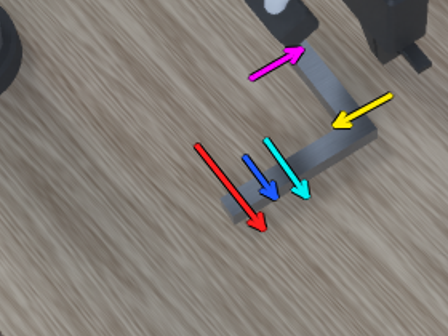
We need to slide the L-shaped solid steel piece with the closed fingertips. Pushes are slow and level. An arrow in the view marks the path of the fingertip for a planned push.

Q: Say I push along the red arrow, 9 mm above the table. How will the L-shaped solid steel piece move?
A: It slides, and turns counterclockwise by about 25° (seen from above).
